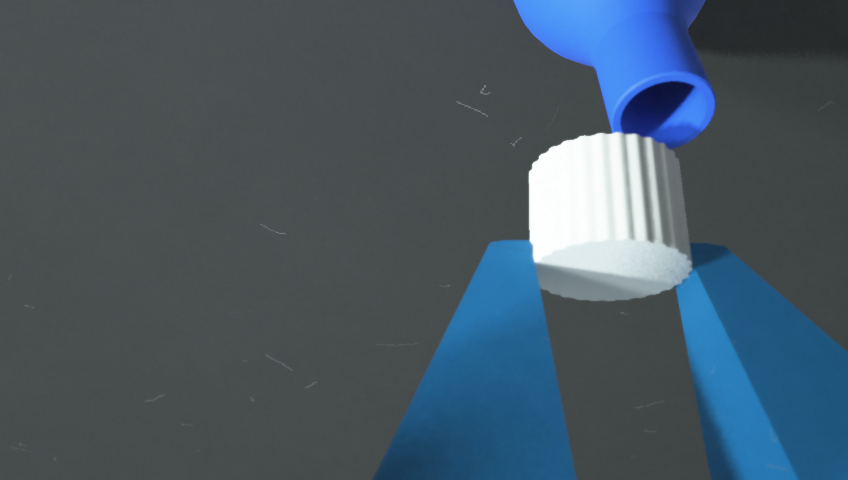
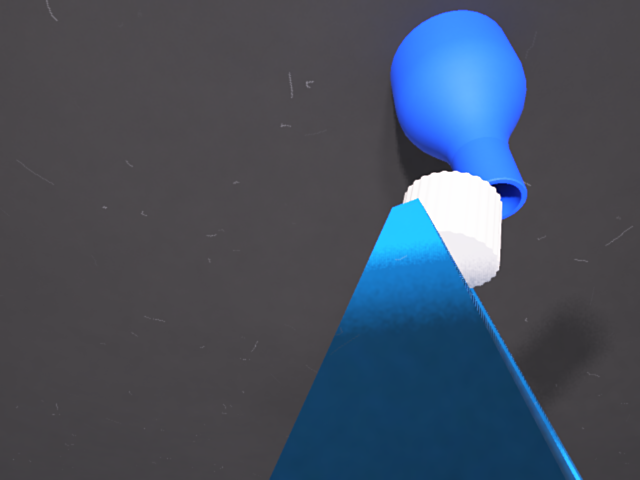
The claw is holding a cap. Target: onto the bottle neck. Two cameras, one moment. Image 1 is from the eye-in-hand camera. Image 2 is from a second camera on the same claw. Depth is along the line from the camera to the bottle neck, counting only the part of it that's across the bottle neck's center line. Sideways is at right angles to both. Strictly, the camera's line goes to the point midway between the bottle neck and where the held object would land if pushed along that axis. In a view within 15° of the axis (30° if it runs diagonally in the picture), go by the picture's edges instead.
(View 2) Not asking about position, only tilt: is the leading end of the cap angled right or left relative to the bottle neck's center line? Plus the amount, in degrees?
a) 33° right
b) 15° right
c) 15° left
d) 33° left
b
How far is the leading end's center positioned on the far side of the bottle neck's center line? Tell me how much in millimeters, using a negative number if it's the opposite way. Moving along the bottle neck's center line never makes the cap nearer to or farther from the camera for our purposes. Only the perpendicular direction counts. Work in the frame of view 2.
-6.2
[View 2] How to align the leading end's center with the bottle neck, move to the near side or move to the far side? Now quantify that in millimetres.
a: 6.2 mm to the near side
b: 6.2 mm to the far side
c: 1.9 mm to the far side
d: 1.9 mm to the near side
b
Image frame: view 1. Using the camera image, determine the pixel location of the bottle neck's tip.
(663, 115)
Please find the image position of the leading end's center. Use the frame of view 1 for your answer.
(602, 174)
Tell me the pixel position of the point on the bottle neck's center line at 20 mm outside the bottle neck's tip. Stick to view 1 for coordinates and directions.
(699, 222)
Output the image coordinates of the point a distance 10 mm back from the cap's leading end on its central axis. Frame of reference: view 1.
(606, 236)
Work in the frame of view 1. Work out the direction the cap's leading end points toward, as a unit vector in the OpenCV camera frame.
[0.06, -0.90, 0.44]
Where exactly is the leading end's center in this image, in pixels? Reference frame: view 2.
(451, 205)
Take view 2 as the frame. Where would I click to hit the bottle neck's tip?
(495, 201)
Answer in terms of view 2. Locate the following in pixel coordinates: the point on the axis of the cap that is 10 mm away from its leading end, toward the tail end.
(446, 240)
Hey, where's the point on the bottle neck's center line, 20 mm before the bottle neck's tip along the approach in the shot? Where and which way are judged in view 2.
(519, 271)
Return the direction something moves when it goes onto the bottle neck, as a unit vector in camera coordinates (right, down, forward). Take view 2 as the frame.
[0.02, -0.75, 0.66]
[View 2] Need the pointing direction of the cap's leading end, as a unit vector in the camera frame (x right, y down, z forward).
[0.26, -0.79, 0.56]
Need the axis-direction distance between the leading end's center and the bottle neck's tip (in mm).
2.9
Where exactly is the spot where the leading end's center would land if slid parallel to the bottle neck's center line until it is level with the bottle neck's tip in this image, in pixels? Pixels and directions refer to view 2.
(448, 196)
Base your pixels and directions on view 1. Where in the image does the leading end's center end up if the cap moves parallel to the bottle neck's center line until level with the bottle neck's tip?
(599, 160)
